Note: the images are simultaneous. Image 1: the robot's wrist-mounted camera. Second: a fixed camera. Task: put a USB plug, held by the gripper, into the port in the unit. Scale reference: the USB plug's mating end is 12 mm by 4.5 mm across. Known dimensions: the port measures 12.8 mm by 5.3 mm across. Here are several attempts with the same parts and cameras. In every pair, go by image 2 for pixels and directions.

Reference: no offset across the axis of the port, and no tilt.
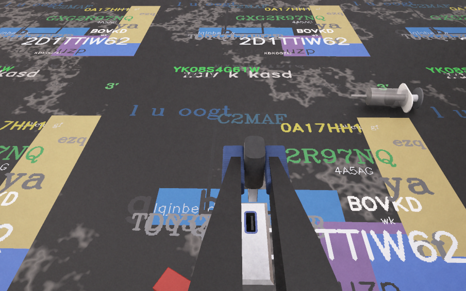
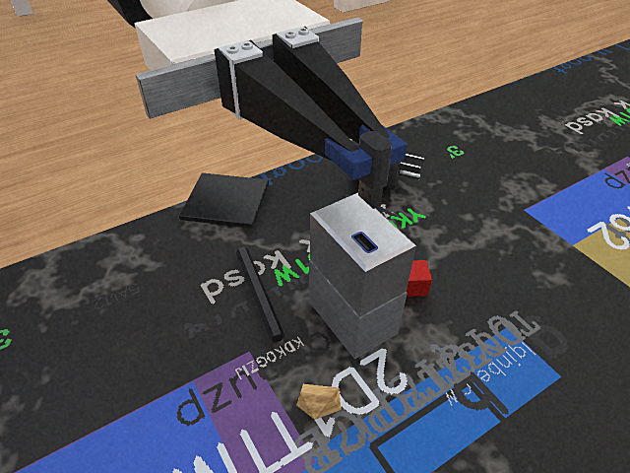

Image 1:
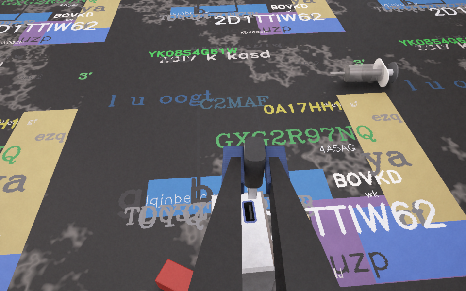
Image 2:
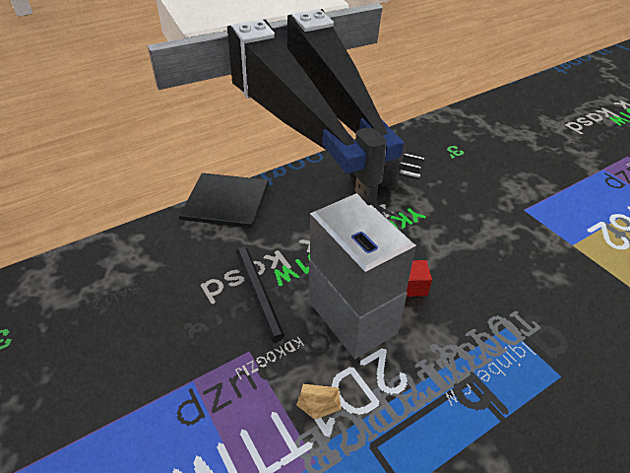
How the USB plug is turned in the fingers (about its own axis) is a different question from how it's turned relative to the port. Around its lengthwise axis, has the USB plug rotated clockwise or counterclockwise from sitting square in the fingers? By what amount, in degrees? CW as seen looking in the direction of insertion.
0 deg
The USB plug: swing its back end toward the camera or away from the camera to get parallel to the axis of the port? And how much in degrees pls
Toward, 1 deg
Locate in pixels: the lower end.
x=365, y=197
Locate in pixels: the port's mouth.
x=364, y=242
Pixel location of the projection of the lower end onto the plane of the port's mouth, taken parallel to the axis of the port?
x=361, y=238

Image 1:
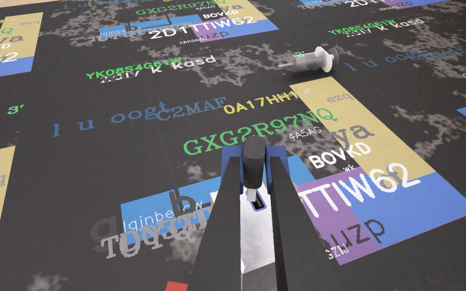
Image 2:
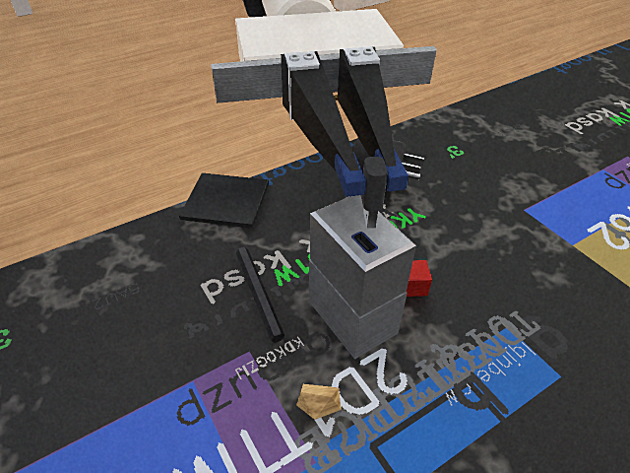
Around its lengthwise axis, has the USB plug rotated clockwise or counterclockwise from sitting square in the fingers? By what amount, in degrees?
Clockwise, 7 deg
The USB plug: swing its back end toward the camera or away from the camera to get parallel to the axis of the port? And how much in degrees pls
0 deg
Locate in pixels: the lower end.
x=369, y=220
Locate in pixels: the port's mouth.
x=364, y=242
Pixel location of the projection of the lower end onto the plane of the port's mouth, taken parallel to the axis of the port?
x=367, y=236

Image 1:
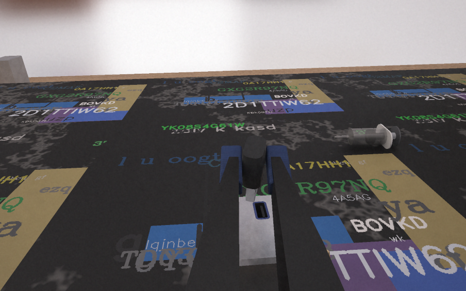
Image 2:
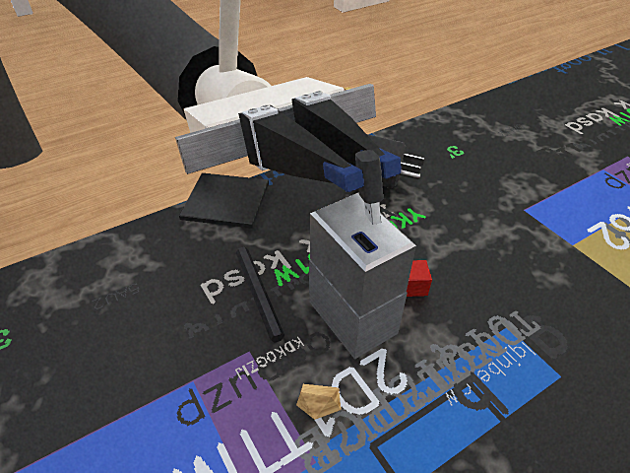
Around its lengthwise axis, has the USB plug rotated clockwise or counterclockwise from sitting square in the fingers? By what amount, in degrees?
Clockwise, 14 deg
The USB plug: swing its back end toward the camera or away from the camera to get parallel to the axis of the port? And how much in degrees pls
Toward, 14 deg
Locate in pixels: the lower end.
x=373, y=218
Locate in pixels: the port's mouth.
x=364, y=242
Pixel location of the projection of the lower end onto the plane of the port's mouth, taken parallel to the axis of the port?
x=370, y=236

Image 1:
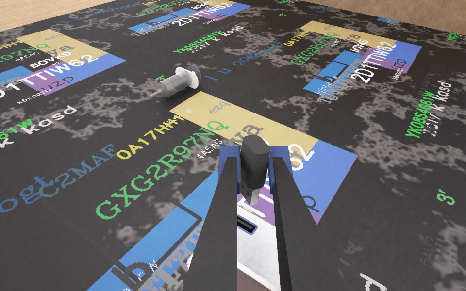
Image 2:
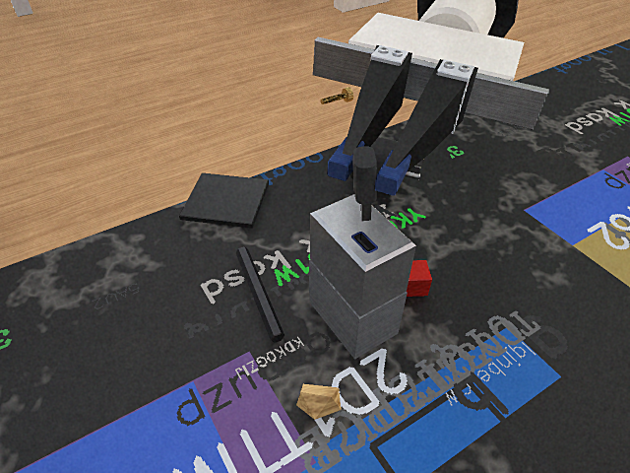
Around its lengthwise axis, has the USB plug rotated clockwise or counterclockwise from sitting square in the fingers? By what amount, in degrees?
Counterclockwise, 27 deg
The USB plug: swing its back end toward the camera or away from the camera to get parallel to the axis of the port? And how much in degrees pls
Away, 4 deg
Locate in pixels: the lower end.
x=364, y=211
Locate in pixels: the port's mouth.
x=364, y=242
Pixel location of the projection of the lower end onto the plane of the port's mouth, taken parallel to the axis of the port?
x=361, y=243
